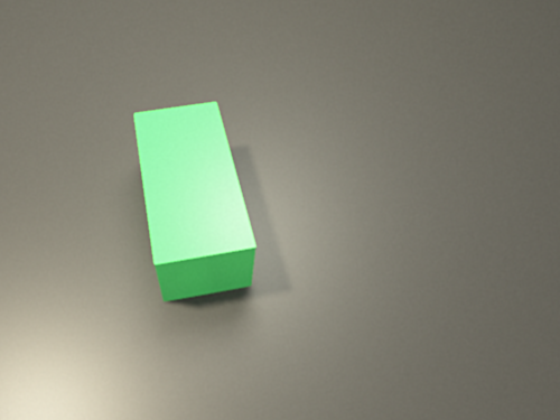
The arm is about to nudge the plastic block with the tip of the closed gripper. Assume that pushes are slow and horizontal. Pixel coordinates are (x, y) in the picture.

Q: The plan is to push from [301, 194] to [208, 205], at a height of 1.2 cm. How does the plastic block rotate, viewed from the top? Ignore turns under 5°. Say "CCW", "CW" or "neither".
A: neither
